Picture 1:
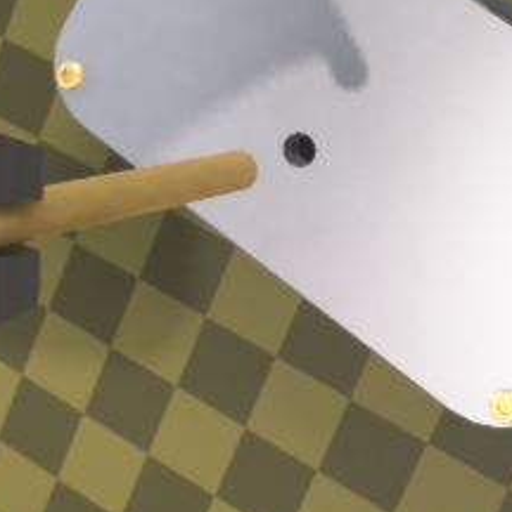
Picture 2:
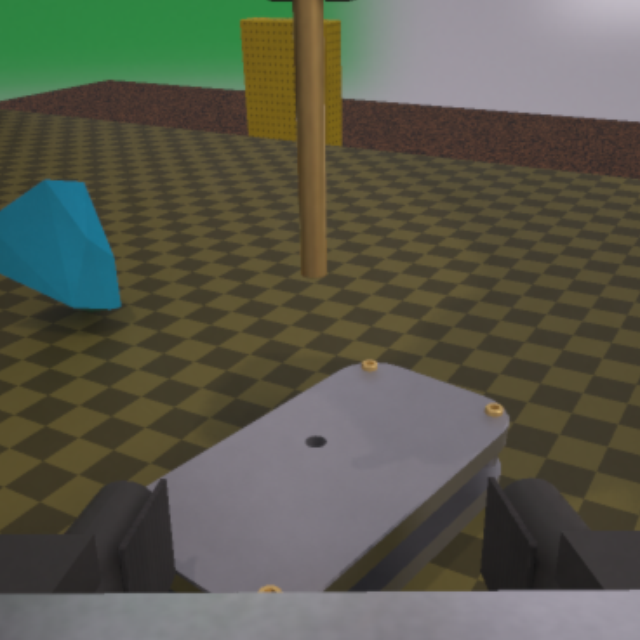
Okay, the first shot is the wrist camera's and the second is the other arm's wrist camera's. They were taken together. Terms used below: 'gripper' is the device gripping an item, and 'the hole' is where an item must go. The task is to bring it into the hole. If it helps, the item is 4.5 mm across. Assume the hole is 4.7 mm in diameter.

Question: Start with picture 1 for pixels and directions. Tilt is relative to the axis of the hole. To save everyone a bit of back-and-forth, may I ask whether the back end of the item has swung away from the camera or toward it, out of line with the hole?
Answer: Away
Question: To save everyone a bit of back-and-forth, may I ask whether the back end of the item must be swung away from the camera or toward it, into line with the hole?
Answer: Toward
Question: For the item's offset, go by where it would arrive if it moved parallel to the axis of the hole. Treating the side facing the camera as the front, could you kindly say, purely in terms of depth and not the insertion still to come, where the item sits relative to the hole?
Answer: In front of it
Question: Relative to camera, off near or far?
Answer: Near
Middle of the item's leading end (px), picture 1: (240, 169)
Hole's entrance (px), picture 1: (299, 149)
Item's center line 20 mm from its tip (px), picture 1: (143, 190)
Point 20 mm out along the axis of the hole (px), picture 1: (242, 164)
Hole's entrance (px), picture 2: (315, 441)
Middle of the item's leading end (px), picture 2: (314, 275)
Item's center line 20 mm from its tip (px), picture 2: (311, 147)
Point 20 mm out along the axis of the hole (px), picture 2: (313, 357)
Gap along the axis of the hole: 39.5 mm
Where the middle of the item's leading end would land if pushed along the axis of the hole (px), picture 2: (319, 462)
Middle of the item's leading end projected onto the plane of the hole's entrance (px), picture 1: (355, 140)
